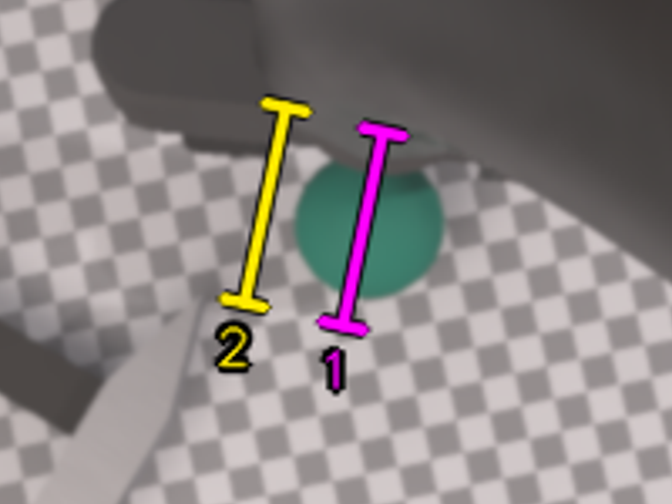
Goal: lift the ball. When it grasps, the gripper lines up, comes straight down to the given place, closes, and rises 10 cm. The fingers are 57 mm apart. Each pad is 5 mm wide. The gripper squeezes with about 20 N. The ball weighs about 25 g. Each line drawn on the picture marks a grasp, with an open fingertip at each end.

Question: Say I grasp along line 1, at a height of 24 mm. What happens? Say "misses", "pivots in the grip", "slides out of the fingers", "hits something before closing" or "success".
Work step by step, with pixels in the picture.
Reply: Open fingertips: (342, 325) and (383, 132)
Way in: clear.
The fingers overlap it by 19 mm from their tips.
Width at the pads: 42 mm
Once gripped, the pads press on it about 10° from head-on.
Weight: about 25 g
Center of mass: (369, 224), 1 mm horizontally from the middle of where it's gripped
The pads can hold that.
Answer: success
